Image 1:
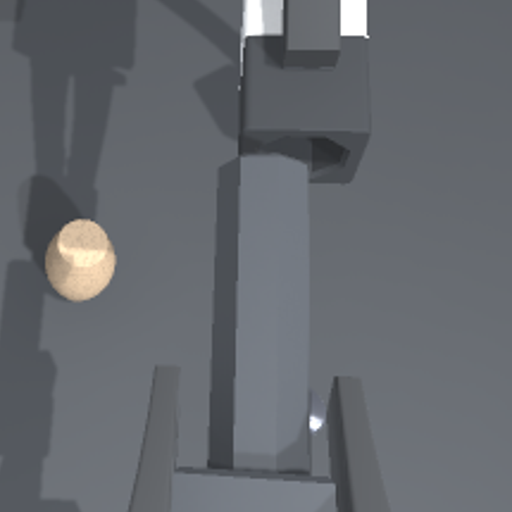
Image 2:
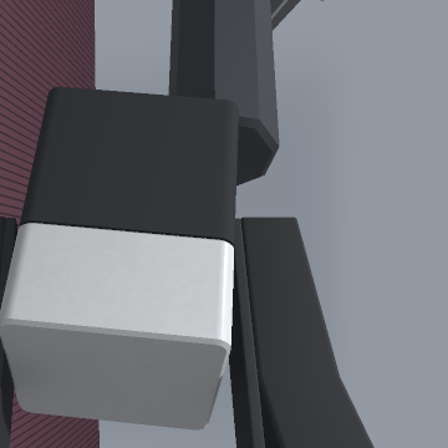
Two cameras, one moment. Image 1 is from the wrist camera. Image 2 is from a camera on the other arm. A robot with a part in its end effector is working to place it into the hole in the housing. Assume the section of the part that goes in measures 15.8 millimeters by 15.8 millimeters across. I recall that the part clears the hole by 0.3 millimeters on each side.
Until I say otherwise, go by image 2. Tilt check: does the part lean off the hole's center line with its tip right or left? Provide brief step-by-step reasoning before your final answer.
Tip at (221, 157)
30 mm back along its center line: (220, 25)
If it were straight, that would be at (228, 25)
The difference has a component of 7.7 px left
At about 5.88 px/mm, that's 7.7 / 5.88 = 1.3 mm
Its back end leans asin(1.3 / 30) = 2° that way, so its tip points right
Answer: Right
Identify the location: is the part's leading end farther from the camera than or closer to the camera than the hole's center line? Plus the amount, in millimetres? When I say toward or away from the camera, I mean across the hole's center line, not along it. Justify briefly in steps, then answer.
Image 2: tip at (221, 157), hole at (140, 157)
Image 1: tip at (263, 169), hole at (300, 158)
Let g be the gap along the axis, d the offset away from image 2's camera, and s the offset to the right in image 2
s ≈ 11.6 mm
In image 2 it looks 1.3 mm out along the axis: 0.74 g - 0.67 d + 0.05 s = 1.3
In image 1 it looks -6.5 mm across the axis (right is positive): -0.99 d + 0.14 s = -6.5
Solving: g = 8.4 mm, d = 8.2 mm
Answer: 8.2 mm farther
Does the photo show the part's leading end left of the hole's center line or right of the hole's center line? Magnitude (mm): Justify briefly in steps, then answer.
Tip at (221, 157), hole at (140, 157)
Gap along the axis ≈ 8.4 mm
Pushed straight in, it lands at (219, 201)
Its miss has a component of 82.7 px right
Scale that way ≈ 7.14 px/mm
Offset = 82.7 / 7.14 = 11.6 mm
Answer: 11.6 mm right
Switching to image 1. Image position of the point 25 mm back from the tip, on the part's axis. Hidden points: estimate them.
(261, 301)
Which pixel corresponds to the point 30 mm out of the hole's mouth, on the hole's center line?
(301, 303)
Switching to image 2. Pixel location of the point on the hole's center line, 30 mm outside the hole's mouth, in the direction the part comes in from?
(157, 13)
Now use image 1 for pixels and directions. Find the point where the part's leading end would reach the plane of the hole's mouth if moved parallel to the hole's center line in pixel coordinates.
(264, 128)
